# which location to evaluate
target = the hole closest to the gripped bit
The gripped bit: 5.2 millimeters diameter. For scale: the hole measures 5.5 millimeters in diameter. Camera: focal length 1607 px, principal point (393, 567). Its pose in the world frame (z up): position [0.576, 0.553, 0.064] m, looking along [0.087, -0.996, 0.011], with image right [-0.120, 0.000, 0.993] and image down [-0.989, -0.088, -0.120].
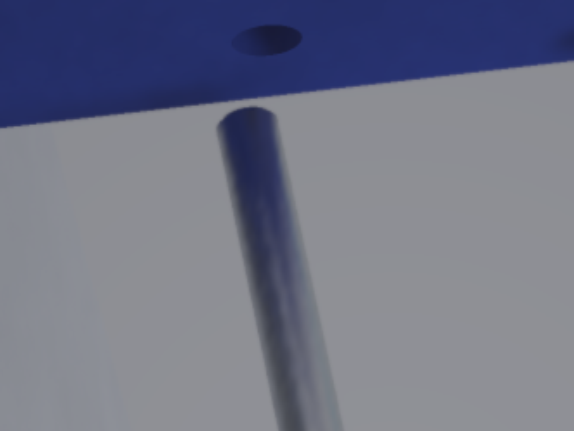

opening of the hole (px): (266, 40)
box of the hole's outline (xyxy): [231, 25, 302, 55]
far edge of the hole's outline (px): (268, 55)
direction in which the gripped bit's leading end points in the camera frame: [-0.21, -0.97, 0.16]
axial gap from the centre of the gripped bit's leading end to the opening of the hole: 2.7 mm
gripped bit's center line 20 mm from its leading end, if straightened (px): (272, 354)
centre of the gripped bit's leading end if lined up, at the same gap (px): (270, 73)
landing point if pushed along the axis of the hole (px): (242, 87)
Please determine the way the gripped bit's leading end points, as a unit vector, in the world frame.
[0.99, -0.07, -0.09]
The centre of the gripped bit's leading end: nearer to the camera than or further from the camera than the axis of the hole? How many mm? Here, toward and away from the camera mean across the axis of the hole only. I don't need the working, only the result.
further, 8.6 mm
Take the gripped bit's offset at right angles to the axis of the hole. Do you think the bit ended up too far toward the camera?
No
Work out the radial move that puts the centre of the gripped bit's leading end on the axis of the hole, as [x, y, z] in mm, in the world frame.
[0.1, 8.5, 2.7]
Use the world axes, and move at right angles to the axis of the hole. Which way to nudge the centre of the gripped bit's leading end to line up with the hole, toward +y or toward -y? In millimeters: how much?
+y, 8.5 mm
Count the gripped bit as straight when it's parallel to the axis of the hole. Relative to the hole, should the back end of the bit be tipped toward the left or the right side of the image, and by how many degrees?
Toward the left side, 5 degrees
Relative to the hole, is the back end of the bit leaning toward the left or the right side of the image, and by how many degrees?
Toward the right side, 5 degrees
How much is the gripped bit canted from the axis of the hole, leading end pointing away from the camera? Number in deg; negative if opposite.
4
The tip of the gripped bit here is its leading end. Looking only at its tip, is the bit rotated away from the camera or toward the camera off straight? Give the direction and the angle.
Away from the camera, 4°
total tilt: 6 degrees
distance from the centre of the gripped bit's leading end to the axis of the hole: 8.9 mm
